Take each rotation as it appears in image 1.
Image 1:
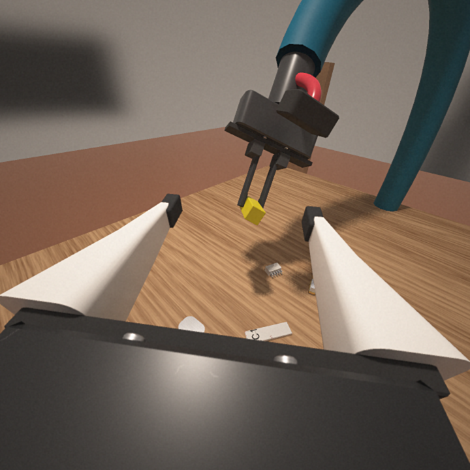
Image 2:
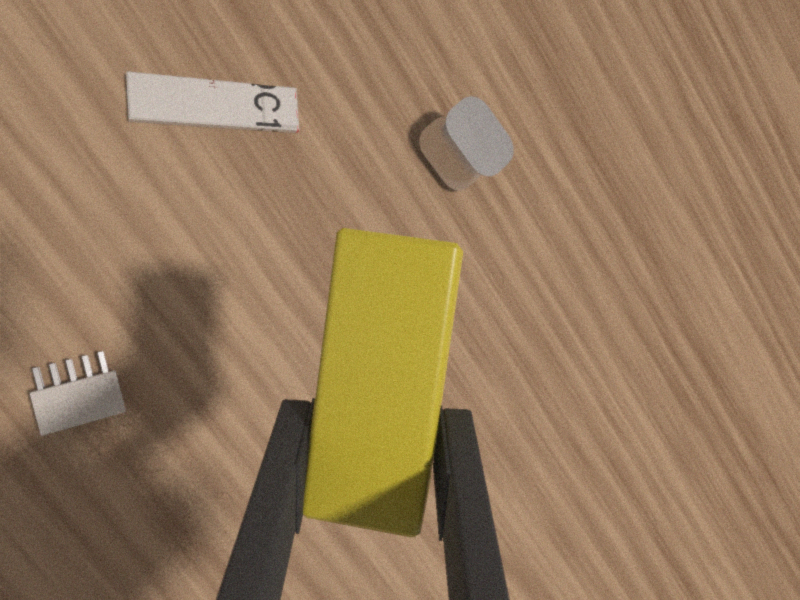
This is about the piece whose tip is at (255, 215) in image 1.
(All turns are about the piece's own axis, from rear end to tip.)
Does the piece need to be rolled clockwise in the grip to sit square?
no
